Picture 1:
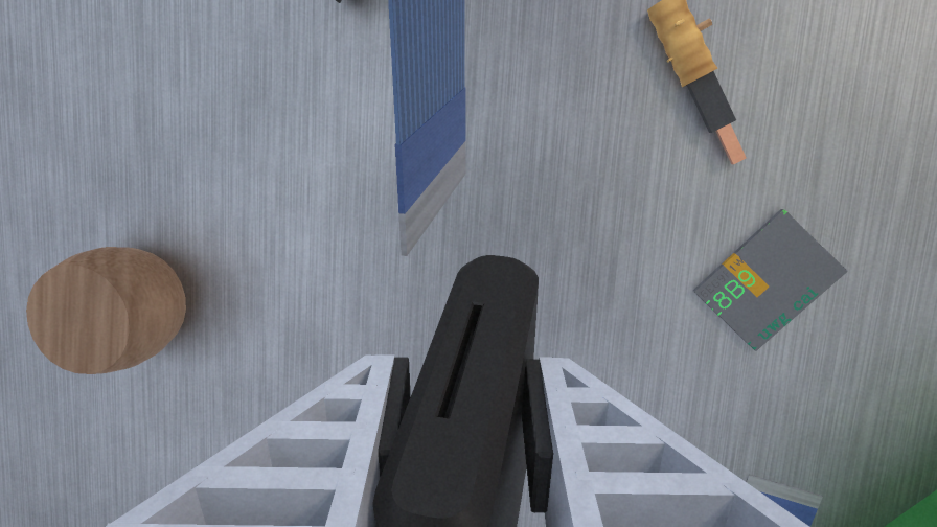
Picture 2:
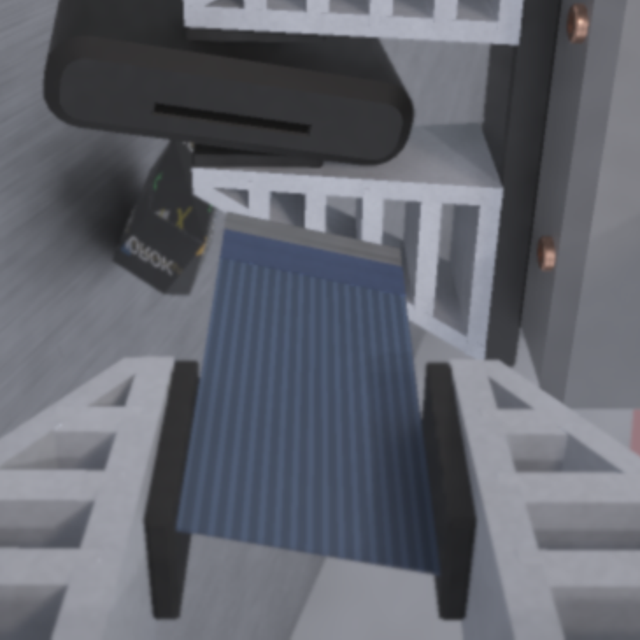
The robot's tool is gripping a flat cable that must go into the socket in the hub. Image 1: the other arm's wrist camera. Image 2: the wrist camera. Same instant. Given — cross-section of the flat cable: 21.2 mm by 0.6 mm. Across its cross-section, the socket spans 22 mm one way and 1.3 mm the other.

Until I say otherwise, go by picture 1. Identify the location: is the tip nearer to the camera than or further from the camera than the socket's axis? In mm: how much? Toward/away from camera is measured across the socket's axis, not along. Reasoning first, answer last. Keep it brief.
Picture 1: tip at (438, 209), socket at (462, 354)
Picture 2: tip at (313, 232), socket at (233, 119)
Let g be the gap along the axis, d the offset away from picture 1's camera, and s the offset to the right in picture 1
s ≈ -2.1 mm
In picture 1 it looks 14.7 mm out along the axis: 0.7 g + 0.71 d + 0.01 s = 14.7
In picture 2 it looks 7.2 mm across the axis (right is positive): -1.0 d + 0.07 s = 7.2
Solving: g = 28.5 mm, d = -7.3 mm
So: Nearer, 7.3 mm
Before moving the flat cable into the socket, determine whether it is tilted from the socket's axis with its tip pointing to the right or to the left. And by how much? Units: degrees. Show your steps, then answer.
Tip at (438, 209)
10 mm back along its center line: (435, 111)
If it were straight, that would be at (432, 116)
The difference has a component of 2.9 px to the right
At about 10.73 px/mm, that's 2.9 / 10.73 = 0.3 mm
Its tail end leans asin(0.3 / 10) = 2° that way, so its tip points to the left
So: Left, 2°
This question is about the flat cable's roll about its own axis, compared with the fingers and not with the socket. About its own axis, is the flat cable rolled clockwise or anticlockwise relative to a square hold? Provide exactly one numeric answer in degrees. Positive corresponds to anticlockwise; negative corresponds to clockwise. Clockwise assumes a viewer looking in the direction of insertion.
-13
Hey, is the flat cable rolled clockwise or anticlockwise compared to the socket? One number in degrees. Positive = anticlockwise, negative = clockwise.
-1
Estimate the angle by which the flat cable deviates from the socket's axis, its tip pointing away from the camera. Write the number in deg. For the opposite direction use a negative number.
-8
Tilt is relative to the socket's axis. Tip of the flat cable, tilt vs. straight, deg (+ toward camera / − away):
8°
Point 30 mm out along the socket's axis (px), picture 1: (455, 160)
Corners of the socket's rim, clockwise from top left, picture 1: (473, 303), (482, 304), (447, 416), (437, 415)
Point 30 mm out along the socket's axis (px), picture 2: (252, 231)
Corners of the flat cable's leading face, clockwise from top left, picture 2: (230, 211), (397, 247), (395, 251), (229, 215)
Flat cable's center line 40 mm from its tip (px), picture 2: (311, 471)
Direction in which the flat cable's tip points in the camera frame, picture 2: [-0.01, -0.48, 0.88]
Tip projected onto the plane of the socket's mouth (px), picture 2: (285, 128)
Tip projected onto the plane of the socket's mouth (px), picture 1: (448, 395)
